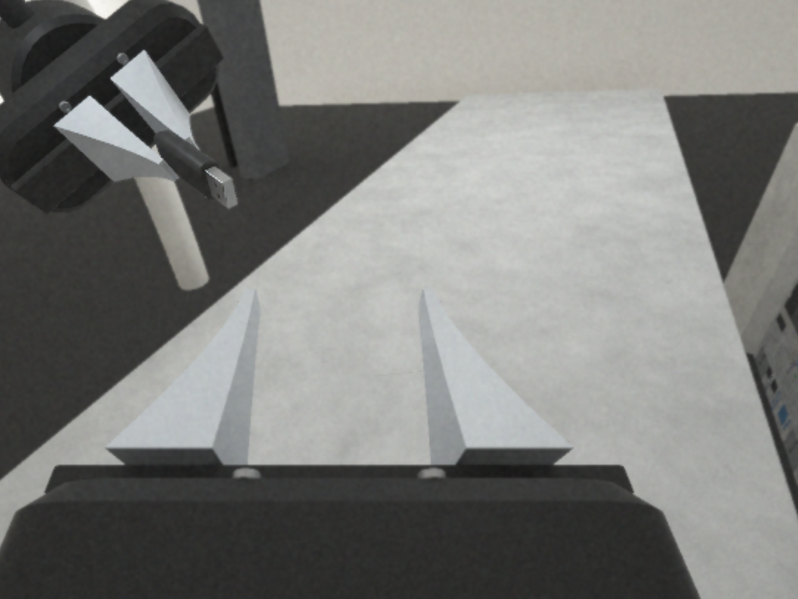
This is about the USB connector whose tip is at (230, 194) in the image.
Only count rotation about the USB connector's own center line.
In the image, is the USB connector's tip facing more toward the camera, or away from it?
toward

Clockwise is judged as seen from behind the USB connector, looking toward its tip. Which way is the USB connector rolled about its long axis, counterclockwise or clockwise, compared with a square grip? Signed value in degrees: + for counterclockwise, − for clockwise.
+20
